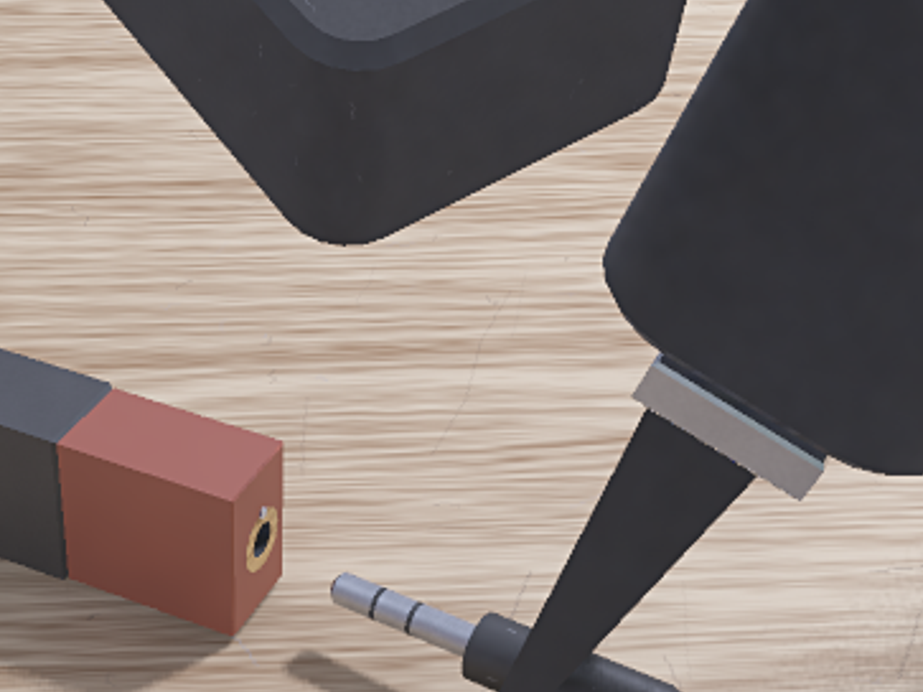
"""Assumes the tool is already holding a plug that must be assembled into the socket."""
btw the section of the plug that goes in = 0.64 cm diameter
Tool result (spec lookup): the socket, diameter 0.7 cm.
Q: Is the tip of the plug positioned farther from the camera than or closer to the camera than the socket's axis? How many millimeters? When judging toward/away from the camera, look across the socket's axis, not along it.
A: Farther, 3.1 mm
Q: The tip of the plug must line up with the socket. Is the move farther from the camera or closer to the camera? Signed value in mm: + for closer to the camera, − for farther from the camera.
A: 3.1
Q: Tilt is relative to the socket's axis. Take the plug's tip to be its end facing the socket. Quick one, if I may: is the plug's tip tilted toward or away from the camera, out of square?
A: Away
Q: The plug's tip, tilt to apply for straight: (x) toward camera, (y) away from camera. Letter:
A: x
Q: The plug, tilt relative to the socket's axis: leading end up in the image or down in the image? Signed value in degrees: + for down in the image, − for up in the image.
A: -3
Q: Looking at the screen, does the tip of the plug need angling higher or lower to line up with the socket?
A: Lower
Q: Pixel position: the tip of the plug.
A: (336, 586)
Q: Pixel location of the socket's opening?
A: (261, 539)
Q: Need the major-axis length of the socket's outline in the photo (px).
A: 38 px
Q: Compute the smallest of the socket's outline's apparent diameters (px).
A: 14 px
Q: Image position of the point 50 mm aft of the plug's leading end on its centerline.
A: (581, 687)
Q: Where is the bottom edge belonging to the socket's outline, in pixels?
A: (255, 557)
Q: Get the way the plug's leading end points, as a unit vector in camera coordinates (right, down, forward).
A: [-0.84, -0.35, 0.42]
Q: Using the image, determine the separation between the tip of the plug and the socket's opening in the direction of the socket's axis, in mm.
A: 15.6 mm
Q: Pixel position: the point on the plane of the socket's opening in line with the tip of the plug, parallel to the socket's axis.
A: (261, 560)
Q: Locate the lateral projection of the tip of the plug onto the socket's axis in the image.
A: (338, 565)
